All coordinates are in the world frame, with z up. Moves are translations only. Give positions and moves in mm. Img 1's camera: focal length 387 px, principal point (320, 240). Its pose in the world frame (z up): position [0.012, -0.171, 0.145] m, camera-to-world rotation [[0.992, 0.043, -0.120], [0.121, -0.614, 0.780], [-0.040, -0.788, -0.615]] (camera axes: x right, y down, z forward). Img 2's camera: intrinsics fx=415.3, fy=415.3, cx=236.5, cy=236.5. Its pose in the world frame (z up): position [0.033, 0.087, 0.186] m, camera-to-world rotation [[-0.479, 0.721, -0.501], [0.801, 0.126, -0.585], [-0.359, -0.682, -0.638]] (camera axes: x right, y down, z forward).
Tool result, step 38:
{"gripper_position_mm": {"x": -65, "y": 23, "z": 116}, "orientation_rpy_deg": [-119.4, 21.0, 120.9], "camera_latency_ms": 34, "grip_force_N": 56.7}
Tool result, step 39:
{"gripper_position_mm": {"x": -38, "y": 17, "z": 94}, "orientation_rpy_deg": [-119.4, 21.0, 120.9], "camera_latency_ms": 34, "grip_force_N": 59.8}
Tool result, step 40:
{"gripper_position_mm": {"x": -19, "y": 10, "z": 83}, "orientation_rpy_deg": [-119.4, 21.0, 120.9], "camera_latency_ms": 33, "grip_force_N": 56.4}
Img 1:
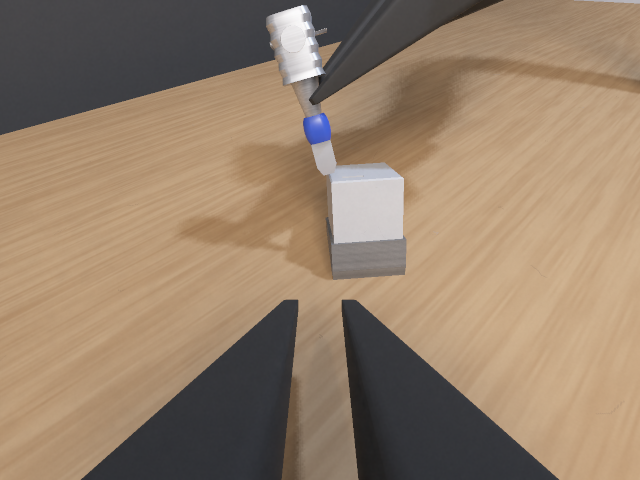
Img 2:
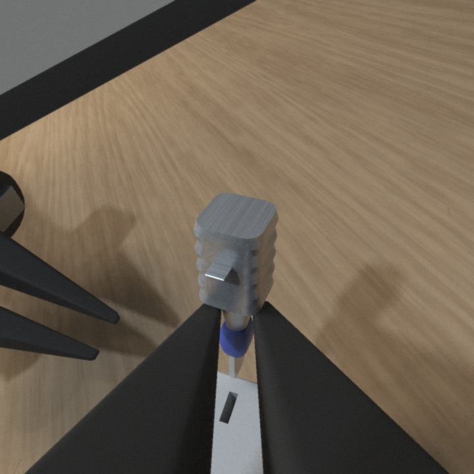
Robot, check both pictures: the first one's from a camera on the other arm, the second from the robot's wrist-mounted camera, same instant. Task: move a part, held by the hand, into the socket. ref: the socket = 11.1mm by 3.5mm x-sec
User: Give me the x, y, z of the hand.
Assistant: {"x": -19, "y": 10, "z": 83}
